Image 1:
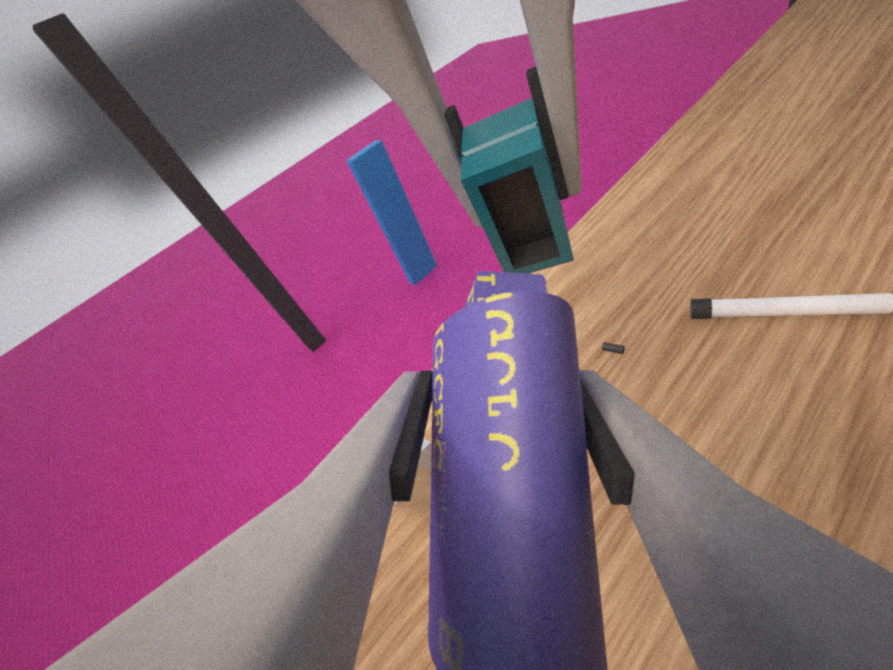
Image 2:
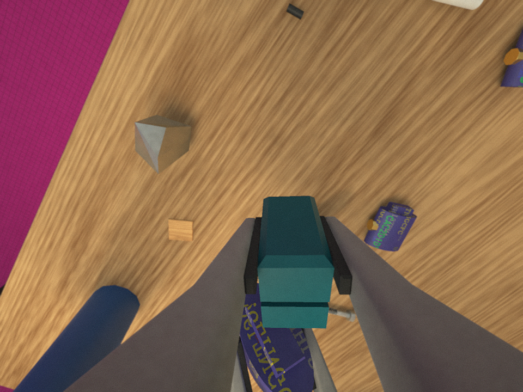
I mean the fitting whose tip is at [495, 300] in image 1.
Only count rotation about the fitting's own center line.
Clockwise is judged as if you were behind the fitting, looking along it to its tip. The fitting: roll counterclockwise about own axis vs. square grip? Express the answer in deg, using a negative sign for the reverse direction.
-10

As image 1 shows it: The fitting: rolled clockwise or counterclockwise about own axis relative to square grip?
clockwise
